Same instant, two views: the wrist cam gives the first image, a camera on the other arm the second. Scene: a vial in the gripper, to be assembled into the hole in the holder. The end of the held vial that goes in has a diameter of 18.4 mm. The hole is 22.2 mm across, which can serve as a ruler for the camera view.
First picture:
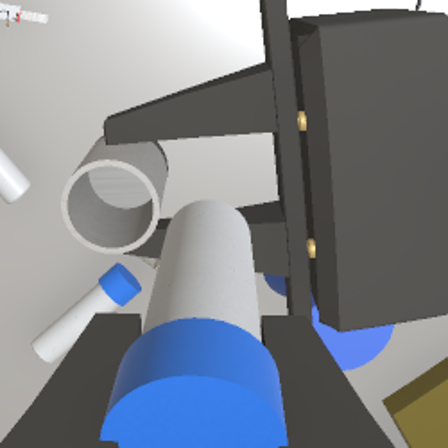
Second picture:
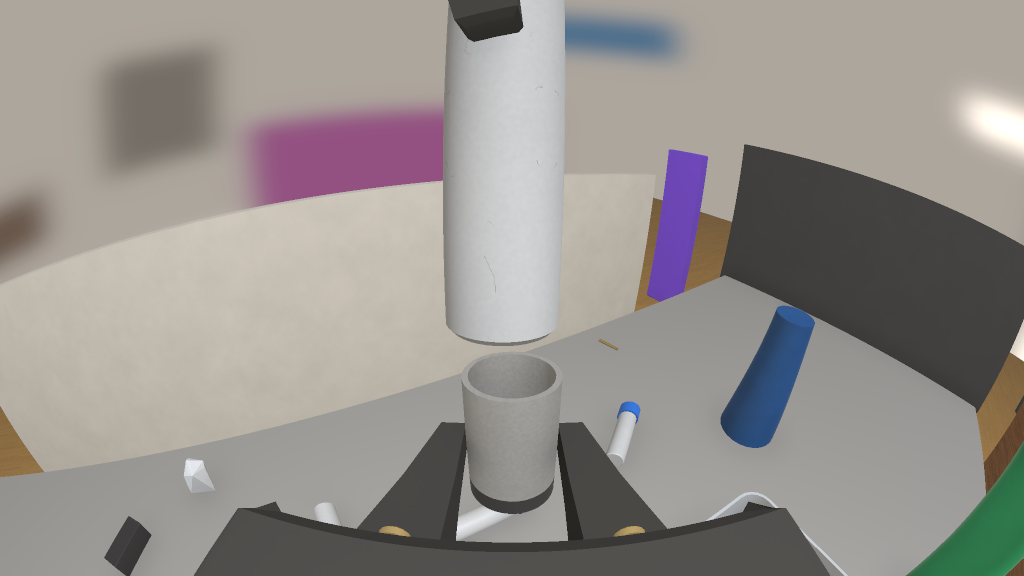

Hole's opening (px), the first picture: [109, 207]
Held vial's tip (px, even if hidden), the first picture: [208, 238]
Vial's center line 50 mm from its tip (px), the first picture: [200, 352]
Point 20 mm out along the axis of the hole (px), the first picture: [97, 235]
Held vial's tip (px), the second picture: [501, 325]
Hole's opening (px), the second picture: [511, 374]
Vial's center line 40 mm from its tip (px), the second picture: [505, 75]
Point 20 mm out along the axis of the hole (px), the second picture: [512, 298]
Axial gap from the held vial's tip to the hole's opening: 23.6 mm
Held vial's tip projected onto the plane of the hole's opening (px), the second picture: [503, 437]
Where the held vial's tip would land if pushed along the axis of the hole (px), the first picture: [208, 204]
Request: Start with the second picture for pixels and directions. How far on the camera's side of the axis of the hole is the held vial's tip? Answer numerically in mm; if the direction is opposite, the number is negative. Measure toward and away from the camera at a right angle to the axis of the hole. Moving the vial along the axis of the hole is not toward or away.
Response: 24.9
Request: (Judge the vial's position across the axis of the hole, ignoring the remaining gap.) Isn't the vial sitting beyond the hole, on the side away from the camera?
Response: No
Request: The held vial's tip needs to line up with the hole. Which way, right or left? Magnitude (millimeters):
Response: Right, 2.0 mm
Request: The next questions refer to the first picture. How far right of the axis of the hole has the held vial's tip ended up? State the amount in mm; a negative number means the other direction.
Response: 24.1
